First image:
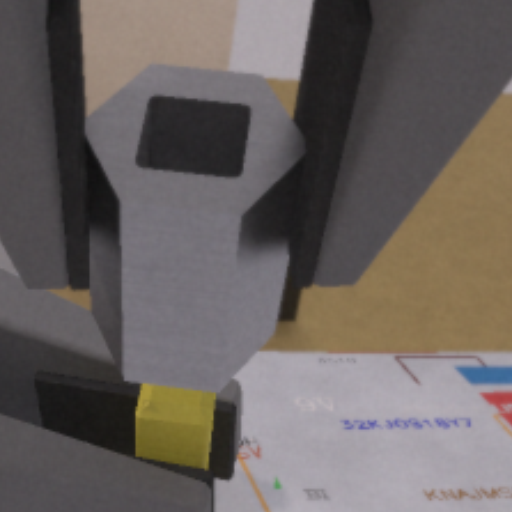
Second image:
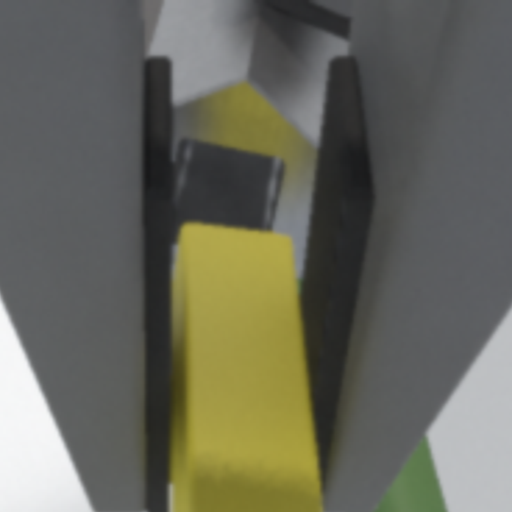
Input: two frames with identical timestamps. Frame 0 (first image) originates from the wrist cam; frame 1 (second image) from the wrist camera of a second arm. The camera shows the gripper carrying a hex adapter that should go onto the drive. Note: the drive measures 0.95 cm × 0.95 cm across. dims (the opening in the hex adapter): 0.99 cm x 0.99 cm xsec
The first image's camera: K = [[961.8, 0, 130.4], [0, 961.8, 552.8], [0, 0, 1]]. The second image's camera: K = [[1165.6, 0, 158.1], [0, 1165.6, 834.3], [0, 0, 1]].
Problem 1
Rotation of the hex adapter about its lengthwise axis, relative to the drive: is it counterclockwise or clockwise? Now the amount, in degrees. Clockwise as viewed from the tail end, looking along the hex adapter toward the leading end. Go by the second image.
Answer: 0 deg
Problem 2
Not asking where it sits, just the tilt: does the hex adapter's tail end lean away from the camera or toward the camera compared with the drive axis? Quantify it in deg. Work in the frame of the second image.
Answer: Away, 3 deg
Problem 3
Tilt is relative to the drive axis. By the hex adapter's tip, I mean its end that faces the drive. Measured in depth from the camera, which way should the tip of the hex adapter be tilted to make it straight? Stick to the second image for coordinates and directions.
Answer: Away from the camera
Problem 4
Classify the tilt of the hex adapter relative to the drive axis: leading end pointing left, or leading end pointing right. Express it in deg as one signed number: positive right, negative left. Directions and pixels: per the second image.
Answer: -8
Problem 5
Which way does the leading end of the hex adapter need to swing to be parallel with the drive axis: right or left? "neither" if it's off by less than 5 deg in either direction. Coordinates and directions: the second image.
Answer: Right
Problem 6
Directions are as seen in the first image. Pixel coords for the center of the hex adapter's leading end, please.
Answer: (181, 324)
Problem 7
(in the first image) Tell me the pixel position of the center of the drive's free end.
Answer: (177, 385)
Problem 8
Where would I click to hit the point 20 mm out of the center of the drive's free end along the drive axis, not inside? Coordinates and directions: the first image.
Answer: (186, 253)
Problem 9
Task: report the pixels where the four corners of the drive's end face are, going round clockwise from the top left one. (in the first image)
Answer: (151, 360), (212, 367), (205, 411), (142, 404)
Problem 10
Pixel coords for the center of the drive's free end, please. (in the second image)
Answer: (227, 269)
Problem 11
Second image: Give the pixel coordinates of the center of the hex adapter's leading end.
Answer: (223, 202)
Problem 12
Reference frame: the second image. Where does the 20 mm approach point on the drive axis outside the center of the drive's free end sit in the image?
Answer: (219, 141)
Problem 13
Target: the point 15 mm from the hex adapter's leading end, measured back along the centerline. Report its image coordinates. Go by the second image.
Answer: (239, 118)
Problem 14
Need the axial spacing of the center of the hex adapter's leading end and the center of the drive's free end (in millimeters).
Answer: 10 mm
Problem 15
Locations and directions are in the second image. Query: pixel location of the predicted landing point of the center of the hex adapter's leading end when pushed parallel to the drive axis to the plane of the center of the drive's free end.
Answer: (227, 269)
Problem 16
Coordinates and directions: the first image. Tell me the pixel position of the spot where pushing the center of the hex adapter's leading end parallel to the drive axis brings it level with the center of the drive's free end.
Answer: (177, 385)
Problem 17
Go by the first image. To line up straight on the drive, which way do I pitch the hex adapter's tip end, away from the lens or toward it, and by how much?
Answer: Toward the lens, 9°
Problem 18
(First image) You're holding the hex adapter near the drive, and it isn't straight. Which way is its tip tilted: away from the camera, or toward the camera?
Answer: away
